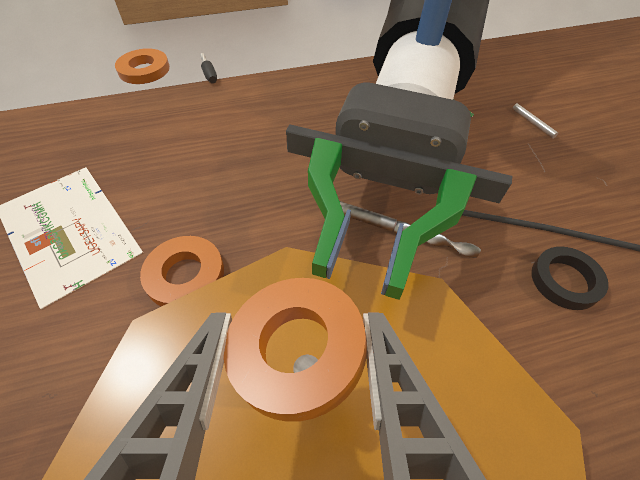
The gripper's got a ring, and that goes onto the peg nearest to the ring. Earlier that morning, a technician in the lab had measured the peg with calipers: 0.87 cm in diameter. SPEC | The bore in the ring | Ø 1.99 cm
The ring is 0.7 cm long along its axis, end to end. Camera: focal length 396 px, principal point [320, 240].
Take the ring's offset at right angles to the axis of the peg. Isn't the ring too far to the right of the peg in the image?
No
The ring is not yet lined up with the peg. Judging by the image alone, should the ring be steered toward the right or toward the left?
Toward the right
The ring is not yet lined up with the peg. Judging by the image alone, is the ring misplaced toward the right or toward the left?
Toward the left
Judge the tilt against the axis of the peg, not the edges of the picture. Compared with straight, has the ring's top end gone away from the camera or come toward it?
Away
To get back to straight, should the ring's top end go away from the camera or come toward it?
Toward
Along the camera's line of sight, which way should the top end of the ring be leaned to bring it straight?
Toward the camera
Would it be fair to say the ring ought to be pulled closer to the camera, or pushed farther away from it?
pulled
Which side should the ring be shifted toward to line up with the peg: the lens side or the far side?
the lens side
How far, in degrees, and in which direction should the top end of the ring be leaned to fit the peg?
9° to the right
